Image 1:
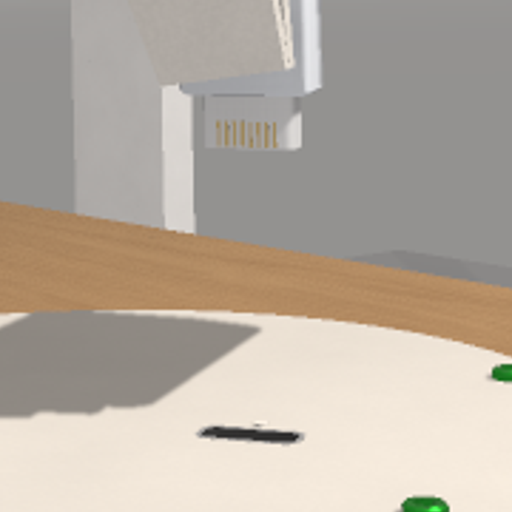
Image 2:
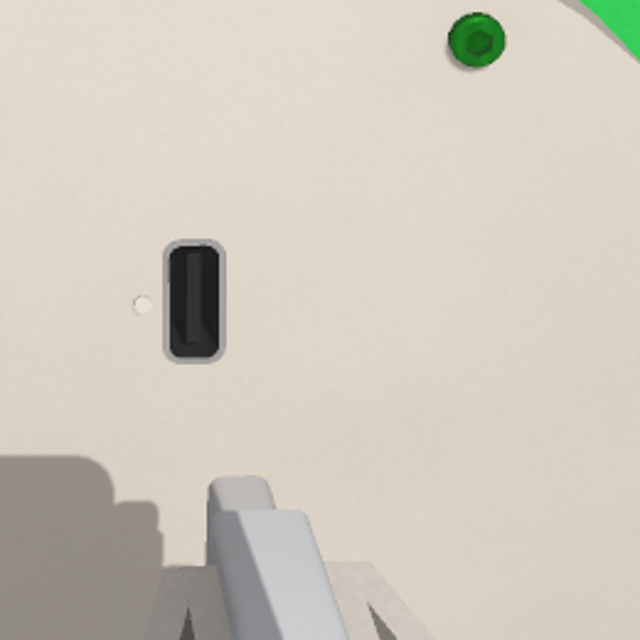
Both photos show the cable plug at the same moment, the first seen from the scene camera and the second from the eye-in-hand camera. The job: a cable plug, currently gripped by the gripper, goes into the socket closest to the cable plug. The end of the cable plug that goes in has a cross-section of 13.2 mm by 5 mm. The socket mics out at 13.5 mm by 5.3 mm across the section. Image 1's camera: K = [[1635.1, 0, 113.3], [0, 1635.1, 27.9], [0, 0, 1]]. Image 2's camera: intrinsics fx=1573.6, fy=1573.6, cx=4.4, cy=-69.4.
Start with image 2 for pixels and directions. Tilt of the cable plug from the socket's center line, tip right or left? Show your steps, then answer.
Tip at (236, 543)
10 mm back along its center line: (259, 630)
If it were straight, that would be at (250, 632)
The difference has a component of 8.4 px right
At about 13.3 px/mm, that's 8.4 / 13.3 = 0.6 mm
Its rear end leans asin(0.6 / 10) = 3° that way, so its tip points left
So: left
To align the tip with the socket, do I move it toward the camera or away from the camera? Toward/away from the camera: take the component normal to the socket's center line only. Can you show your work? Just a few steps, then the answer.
Image 2: tip at (236, 543), socket at (194, 302)
Image 1: tip at (252, 147), socket at (250, 434)
Let g be the gap along the axis, d the offset away from image 2's camera, and s the offset to the right in image 2
s ≈ 0.1 mm
In image 2 it looks 19.4 mm out along the axis: 0.51 g + 0.86 d = 19.4
In image 1 it looks 38.3 mm out along the axis: 0.97 g + 0.04 d - 0.26 s = 38.3
Solving: g = 39.5 mm, d = -0.9 mm
So: away
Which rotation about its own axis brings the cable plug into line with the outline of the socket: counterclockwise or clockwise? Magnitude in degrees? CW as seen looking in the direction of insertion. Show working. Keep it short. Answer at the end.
Across its tip, its midline runs from (205, 544) to (266, 542)
Matched to the socket, that would run from (205, 545) to (266, 542)
So it's rolled about 1° clockwise
So: counterclockwise, 1°
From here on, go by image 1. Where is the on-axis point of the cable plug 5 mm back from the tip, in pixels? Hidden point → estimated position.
(251, 111)
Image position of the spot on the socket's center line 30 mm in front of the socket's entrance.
(245, 218)
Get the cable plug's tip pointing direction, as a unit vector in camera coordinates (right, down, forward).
[0.03, 1.00, 0.08]
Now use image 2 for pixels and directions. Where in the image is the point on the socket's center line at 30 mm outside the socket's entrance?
(223, 481)
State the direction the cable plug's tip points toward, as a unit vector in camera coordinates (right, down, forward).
[-0.03, -0.28, 0.96]
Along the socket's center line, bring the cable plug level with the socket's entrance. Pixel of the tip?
(193, 292)
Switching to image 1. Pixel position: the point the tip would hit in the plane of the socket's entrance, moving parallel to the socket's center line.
(258, 435)
